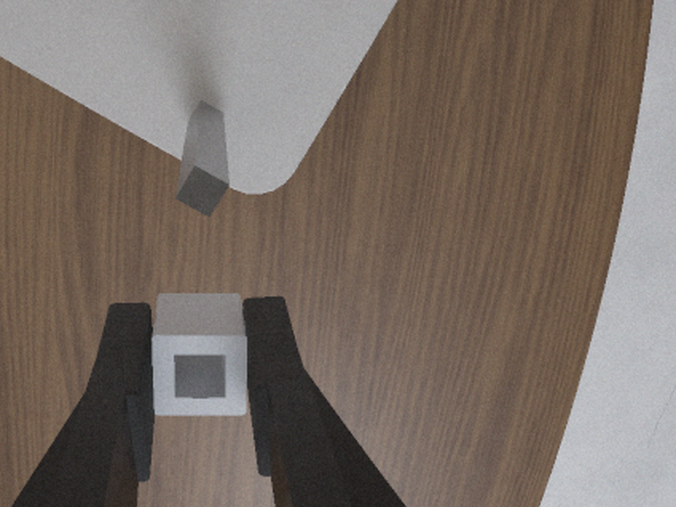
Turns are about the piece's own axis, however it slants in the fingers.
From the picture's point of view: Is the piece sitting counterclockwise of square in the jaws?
No
